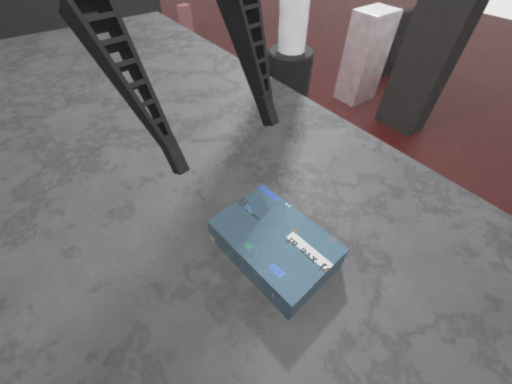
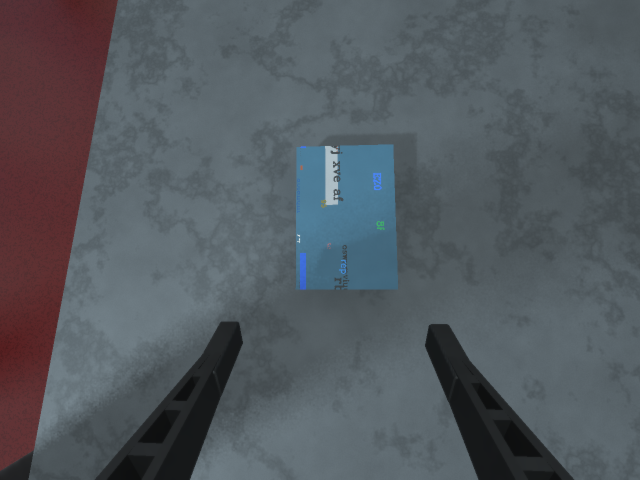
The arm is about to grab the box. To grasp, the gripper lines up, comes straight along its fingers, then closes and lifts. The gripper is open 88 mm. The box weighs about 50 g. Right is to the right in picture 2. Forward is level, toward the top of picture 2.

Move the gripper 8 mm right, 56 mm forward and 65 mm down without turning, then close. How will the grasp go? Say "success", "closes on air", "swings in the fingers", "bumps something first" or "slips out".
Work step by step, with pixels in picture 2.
Open fingertips: (284, 233) and (402, 233)
Their height above the table: 14 mm
Way in: clear.
The fingers overlap it by 20 mm from their tips.
Width at the pads: 68 mm
Once gripped, the pads press on it head-on.
Weight: about 50 g
Center of mass: (344, 219)
The pads can hold that.
Answer: success
